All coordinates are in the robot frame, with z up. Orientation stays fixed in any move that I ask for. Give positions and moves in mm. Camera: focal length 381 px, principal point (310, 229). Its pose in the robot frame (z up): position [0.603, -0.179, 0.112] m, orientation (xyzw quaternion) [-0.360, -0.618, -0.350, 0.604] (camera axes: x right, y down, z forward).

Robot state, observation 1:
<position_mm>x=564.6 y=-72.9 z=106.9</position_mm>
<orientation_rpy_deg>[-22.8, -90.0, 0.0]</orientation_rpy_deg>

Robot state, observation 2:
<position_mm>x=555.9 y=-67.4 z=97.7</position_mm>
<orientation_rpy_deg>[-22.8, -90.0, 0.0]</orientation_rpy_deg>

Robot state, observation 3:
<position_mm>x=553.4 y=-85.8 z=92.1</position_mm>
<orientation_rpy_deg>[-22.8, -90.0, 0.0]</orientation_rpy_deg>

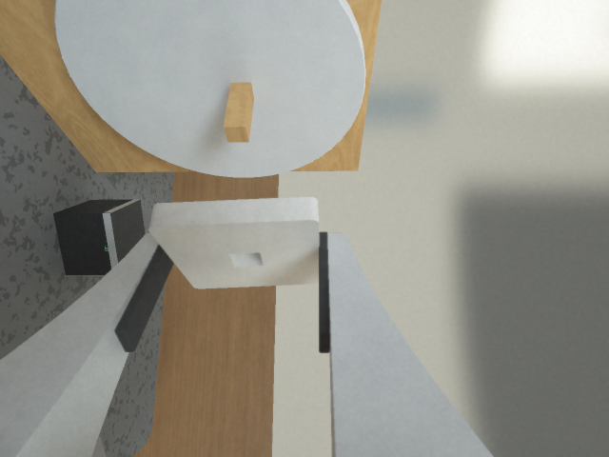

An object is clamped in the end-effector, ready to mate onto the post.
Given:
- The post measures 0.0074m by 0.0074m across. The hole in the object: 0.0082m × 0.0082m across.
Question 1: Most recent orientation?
[-22.8, -90.0, 0.0]
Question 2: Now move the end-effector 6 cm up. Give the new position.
x=553.4 y=-85.8 z=152.1
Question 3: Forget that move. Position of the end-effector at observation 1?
x=564.6 y=-72.9 z=106.9
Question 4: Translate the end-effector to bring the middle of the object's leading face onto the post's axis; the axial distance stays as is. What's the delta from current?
x=0.0 y=0.9 z=-7.7
